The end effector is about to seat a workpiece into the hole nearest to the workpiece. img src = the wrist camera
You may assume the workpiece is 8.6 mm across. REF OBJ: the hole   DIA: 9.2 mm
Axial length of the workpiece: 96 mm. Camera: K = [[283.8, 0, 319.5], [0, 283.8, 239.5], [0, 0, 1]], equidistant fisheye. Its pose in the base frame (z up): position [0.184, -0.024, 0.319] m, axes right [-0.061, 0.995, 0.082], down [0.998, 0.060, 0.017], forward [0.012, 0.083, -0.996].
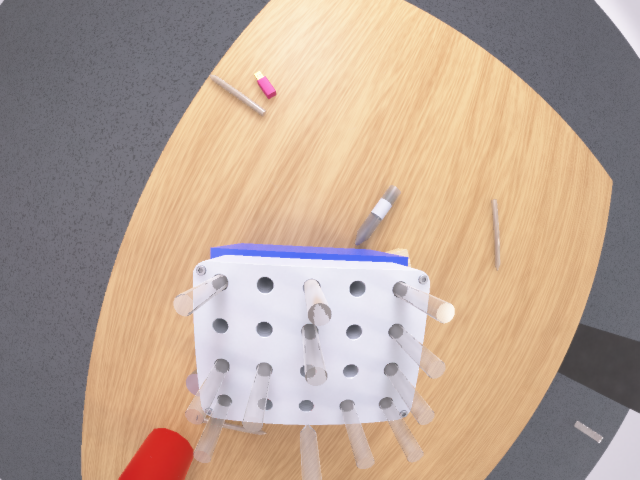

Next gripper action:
It's lined up and straight, so guide it straight in.

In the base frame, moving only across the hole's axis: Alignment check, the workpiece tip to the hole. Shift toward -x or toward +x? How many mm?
0.1 mm +x

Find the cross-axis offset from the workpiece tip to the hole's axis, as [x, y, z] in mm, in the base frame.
[0.1, 0.2, 0.0]

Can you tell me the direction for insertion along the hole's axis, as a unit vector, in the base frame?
[0.00, 0.00, -1.00]

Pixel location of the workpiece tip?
[307, 425]

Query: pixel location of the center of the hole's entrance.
[306, 406]

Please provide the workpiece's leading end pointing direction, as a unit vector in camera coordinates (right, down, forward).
[-0.08, -0.02, 1.00]

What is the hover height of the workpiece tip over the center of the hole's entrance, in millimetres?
20.3

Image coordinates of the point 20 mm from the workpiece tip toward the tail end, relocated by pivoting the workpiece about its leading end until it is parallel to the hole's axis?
[309, 448]

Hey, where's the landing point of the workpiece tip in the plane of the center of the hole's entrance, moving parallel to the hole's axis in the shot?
[306, 406]
